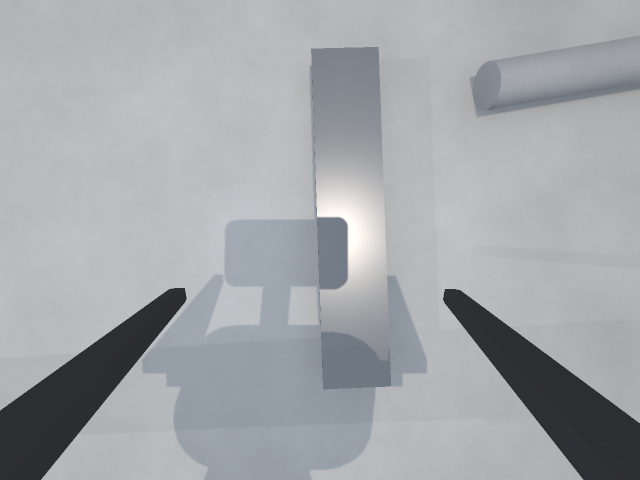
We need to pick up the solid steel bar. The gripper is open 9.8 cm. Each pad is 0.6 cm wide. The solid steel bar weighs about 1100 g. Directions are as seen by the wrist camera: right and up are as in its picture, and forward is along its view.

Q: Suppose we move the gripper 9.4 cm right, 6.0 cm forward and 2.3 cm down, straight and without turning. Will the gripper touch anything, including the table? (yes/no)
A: yes

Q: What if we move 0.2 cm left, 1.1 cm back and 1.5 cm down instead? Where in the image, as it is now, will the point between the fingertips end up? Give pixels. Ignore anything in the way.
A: (308, 344)

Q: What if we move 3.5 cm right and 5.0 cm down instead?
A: (408, 424)
